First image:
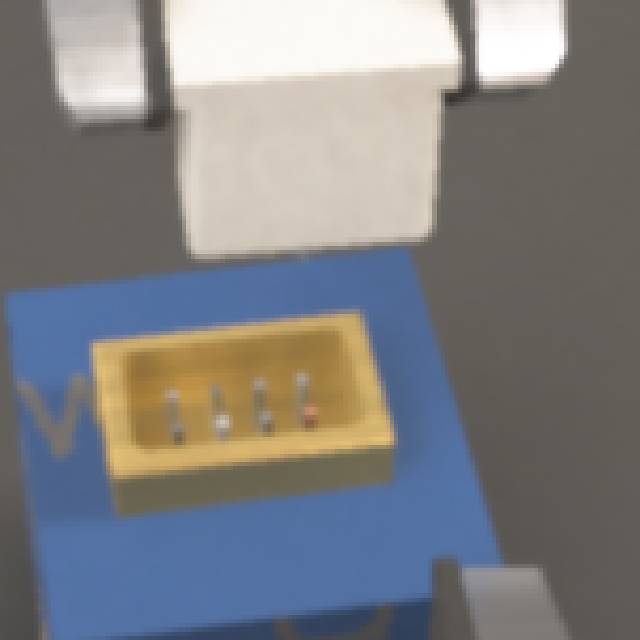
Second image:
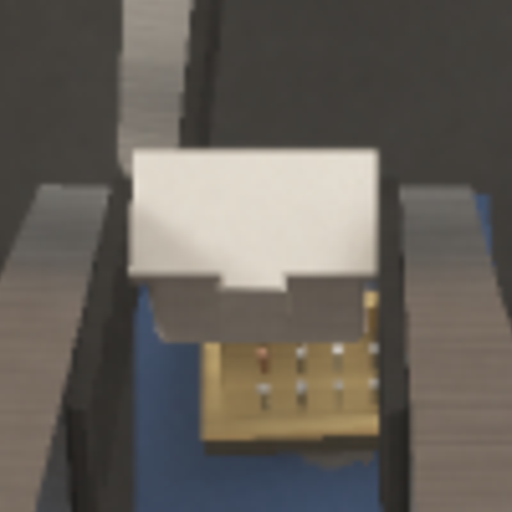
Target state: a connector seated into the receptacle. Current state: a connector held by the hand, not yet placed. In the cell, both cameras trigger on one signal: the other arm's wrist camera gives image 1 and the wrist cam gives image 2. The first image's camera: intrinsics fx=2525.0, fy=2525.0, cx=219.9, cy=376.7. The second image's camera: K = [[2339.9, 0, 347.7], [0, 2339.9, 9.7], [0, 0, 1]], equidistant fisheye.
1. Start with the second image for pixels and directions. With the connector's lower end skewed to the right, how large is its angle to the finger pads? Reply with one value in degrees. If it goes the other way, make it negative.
0
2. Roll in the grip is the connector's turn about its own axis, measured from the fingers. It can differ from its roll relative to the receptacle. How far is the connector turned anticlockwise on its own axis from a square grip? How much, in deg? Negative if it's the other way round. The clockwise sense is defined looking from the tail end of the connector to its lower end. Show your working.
Across its lower end, its midline runs from [159, 289] to [364, 289]
Square in the fingers, that would run from [159, 289] to [364, 289]
So it's rolled about 0°
Answer: 0
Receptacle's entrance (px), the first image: [241, 388]
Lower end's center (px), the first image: [303, 203]
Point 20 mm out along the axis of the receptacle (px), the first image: [241, 169]
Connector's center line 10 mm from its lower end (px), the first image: [306, 82]
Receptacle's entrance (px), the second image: [319, 361]
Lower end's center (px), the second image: [261, 289]
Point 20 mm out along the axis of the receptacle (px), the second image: [315, 268]
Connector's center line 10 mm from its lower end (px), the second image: [256, 237]
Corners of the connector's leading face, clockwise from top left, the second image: [161, 235], [364, 236], [364, 344], [157, 344]
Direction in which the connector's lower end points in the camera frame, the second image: [0.00, 0.47, 0.88]
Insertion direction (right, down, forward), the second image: [0.00, 0.47, 0.88]
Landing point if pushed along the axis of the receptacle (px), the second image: [269, 364]
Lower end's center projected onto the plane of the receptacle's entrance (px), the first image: [298, 380]
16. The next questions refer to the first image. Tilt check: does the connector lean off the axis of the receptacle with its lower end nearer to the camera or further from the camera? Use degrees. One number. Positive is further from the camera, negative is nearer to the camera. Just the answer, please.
0
